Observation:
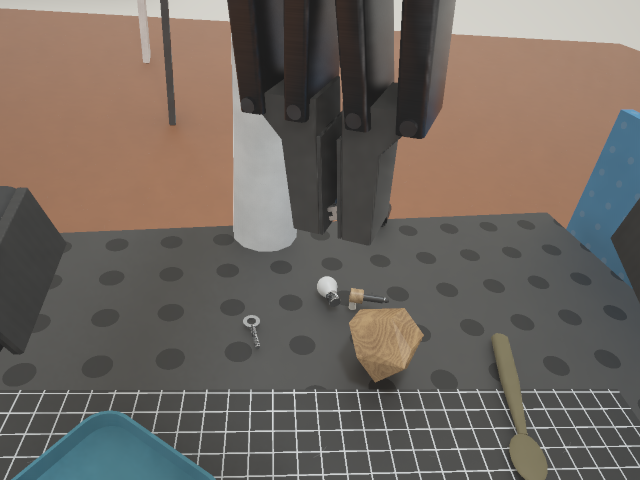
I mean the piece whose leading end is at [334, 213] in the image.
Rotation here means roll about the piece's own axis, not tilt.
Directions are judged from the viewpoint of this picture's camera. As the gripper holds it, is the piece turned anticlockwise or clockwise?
anticlockwise

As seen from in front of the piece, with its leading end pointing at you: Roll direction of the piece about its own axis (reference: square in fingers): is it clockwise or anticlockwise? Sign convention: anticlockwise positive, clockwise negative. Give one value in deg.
19

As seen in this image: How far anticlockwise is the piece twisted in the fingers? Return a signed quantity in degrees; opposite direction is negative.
19

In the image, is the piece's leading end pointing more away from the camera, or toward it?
toward

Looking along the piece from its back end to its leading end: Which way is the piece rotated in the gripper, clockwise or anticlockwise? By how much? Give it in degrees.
19 deg clockwise
